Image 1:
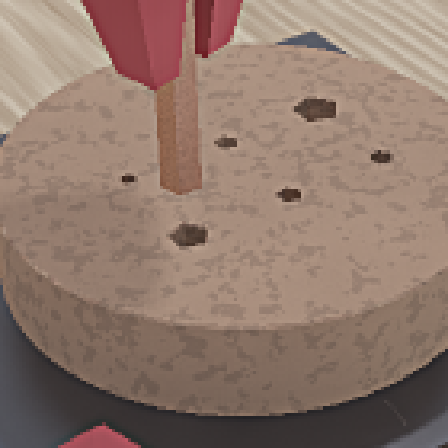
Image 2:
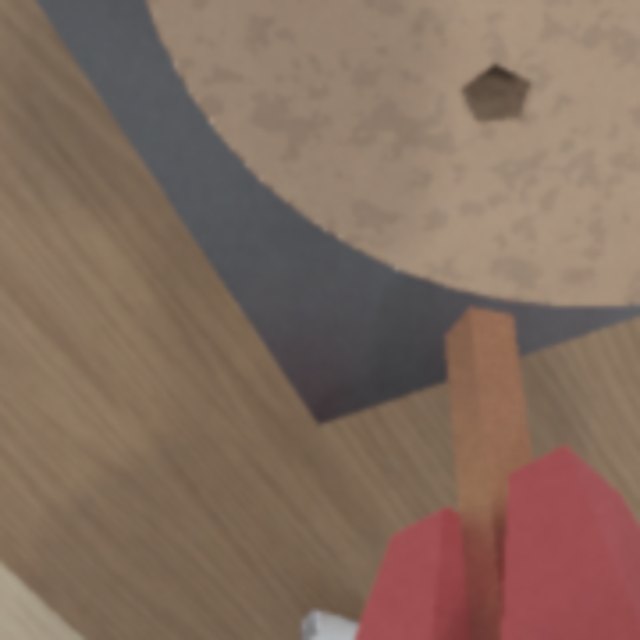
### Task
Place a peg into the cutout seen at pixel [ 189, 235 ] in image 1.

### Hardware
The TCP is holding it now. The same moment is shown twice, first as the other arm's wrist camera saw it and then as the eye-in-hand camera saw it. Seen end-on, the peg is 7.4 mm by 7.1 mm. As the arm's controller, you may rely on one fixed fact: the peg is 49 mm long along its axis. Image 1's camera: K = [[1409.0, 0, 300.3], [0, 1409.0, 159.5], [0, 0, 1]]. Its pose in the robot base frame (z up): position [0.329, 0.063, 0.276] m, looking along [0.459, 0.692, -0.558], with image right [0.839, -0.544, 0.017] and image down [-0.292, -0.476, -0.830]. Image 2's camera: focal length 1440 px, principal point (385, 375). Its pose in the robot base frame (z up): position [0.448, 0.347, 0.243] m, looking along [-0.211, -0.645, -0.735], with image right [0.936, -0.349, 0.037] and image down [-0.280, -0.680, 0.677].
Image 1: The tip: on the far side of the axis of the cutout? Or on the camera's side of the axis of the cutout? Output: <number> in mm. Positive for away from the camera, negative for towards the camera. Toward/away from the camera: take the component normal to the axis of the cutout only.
-15
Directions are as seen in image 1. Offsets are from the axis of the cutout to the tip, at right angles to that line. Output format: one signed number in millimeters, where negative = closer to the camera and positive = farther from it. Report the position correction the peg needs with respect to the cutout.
15
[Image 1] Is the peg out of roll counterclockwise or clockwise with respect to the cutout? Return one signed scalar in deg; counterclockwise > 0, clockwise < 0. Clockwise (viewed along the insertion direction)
+16
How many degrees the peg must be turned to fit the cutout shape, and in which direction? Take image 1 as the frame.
16° clockwise
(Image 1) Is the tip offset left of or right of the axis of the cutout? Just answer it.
left
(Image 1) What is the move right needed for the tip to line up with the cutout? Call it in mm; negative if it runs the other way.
+1
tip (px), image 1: (181, 183)
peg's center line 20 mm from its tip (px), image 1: (176, 89)
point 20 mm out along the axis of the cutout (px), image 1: (186, 151)
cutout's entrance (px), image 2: (496, 97)
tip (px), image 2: (482, 333)
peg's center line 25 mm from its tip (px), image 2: (502, 512)
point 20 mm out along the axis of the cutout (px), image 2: (515, 205)
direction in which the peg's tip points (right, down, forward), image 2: [-0.02, -0.68, 0.73]
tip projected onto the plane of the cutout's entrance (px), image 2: (465, 205)
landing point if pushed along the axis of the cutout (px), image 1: (185, 281)
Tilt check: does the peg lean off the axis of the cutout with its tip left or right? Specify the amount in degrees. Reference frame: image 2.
right, 1°
